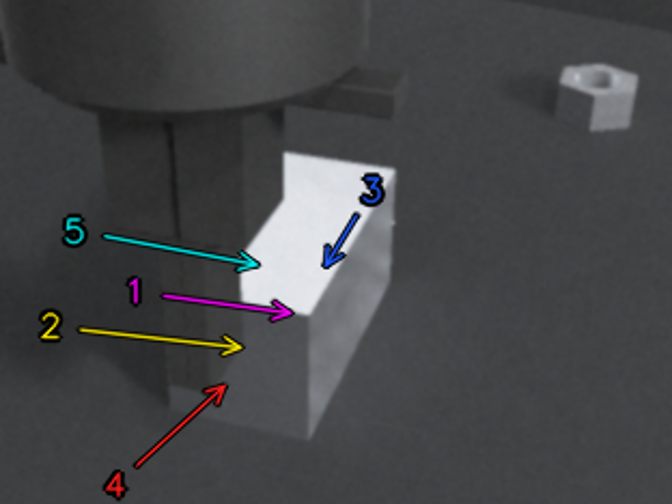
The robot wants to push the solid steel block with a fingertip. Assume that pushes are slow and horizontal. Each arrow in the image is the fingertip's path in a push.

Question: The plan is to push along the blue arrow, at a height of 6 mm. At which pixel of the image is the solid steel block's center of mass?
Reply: (288, 283)

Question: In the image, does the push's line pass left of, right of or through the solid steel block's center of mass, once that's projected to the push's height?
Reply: Through it

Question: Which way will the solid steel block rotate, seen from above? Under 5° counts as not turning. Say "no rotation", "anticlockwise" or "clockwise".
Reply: no rotation
